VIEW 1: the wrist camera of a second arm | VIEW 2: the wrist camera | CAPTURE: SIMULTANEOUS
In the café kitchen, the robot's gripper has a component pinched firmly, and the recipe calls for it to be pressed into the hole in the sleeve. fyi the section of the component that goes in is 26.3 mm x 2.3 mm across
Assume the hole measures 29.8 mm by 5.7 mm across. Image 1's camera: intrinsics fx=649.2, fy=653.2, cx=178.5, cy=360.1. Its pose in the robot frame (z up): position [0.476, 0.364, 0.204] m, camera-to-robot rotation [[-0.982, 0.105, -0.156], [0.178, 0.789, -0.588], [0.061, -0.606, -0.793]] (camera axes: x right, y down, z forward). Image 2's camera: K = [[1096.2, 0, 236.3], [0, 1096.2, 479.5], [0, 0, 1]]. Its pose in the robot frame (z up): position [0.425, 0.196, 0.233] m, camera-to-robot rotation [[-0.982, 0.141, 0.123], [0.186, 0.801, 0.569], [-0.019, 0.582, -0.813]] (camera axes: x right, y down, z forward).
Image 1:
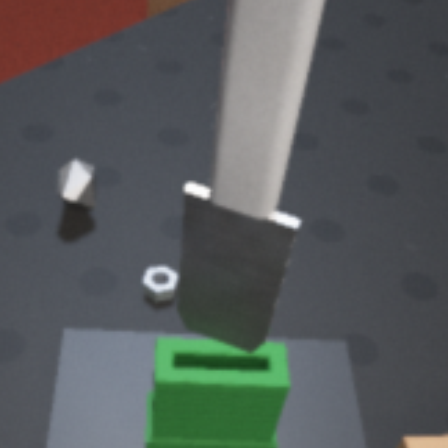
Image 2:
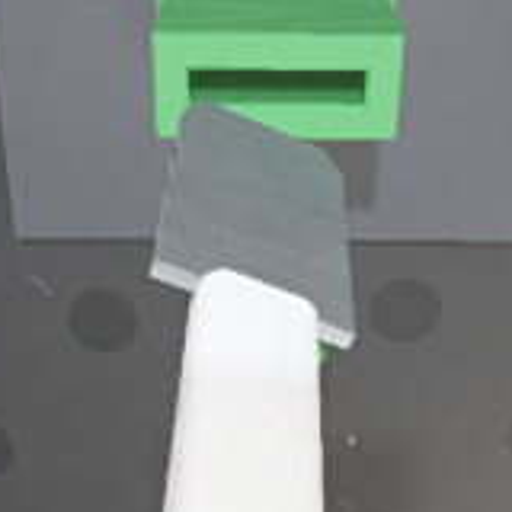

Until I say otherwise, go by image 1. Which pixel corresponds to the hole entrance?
(221, 361)
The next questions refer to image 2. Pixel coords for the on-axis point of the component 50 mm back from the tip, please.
(254, 292)
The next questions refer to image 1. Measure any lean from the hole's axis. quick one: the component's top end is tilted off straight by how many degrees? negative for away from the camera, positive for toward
+5°
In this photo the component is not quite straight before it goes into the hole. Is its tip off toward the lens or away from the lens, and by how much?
Away from the lens, 5°
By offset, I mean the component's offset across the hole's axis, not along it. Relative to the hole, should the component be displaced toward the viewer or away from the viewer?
Away from the viewer
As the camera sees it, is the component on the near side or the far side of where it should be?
the near side
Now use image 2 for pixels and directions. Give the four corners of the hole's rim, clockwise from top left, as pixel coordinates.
(187, 70), (367, 71), (364, 106), (188, 105)
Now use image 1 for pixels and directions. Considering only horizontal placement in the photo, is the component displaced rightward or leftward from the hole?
It's displaced leftward.
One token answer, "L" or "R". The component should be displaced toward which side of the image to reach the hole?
R
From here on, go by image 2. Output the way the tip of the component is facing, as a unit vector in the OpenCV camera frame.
[0.04, -0.65, 0.76]
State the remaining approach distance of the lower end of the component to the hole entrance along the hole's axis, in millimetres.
13.0 mm
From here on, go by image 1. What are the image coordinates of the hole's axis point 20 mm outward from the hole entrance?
(229, 318)
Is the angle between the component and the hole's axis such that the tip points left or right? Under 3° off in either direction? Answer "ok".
ok
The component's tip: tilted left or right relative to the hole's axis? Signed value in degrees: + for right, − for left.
0
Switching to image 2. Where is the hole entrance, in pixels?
(276, 88)
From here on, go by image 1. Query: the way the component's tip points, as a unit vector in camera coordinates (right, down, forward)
[-0.04, 0.53, 0.85]
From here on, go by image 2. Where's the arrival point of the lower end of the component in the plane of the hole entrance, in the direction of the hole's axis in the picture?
(262, 102)
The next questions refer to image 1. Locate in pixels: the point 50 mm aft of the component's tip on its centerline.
(239, 215)
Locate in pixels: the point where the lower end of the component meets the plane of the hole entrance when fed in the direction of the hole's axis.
(214, 367)
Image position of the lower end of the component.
(219, 340)
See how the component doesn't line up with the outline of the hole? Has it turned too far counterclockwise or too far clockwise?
clockwise
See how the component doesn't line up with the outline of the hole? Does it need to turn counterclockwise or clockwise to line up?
counterclockwise
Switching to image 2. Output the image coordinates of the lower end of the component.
(262, 127)
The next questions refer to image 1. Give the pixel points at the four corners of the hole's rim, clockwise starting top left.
(173, 351), (268, 356), (270, 370), (173, 366)
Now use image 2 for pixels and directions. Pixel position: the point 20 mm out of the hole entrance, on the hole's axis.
(278, 126)
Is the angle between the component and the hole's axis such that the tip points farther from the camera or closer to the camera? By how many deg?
closer, 5°
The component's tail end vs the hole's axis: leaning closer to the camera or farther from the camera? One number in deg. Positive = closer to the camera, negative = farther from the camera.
-5
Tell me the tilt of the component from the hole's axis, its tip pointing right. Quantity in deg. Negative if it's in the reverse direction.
1
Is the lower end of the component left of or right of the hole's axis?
left
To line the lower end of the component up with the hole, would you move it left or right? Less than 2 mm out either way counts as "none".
right
